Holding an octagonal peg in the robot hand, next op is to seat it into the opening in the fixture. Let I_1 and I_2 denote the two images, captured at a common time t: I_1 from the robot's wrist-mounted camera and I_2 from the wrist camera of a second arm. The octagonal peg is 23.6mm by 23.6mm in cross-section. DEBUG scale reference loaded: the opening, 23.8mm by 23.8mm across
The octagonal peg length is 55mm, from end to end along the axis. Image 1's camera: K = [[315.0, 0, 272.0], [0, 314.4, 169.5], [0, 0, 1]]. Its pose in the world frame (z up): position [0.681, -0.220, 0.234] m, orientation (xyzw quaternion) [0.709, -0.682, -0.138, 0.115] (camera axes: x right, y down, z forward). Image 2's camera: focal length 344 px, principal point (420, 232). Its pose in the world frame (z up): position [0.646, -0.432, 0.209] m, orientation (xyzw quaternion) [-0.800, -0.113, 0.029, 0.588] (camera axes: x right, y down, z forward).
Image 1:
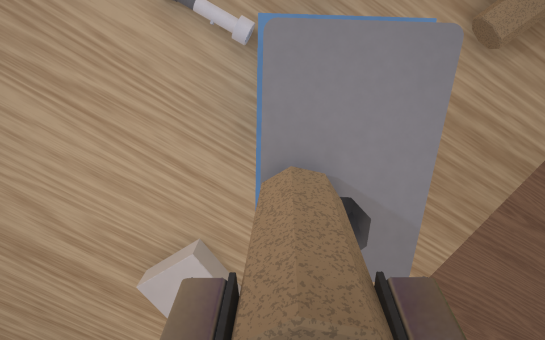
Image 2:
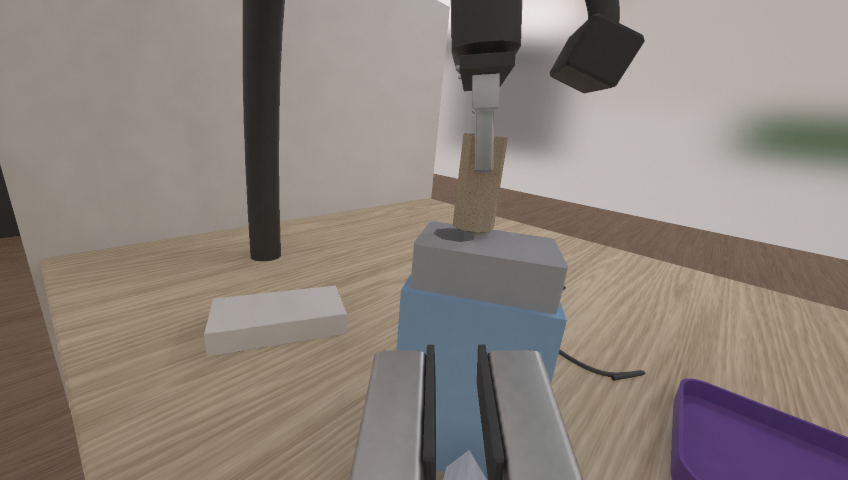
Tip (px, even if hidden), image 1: (297, 205)
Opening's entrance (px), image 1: (330, 230)
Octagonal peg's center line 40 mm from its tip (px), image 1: (305, 308)
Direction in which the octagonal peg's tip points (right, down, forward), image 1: [0.04, -0.35, 0.94]
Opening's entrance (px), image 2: (454, 234)
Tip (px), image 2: (473, 227)
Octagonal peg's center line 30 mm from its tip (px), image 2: (479, 178)
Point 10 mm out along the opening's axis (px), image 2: (456, 218)
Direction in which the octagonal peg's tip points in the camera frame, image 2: [-0.09, 0.95, 0.31]
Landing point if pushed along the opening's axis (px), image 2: (472, 231)
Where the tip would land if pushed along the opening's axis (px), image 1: (297, 200)
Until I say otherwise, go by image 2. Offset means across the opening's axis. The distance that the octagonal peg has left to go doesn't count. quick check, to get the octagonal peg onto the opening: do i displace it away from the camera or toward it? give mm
toward the camera, 10.5 mm
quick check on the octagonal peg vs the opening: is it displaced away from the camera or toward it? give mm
away from the camera, 10.5 mm
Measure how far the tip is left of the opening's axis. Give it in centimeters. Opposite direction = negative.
-1.06
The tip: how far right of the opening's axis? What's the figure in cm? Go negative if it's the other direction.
1.06
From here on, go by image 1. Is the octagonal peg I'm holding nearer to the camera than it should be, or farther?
It's nearer than it should be.
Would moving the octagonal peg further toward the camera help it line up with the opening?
No
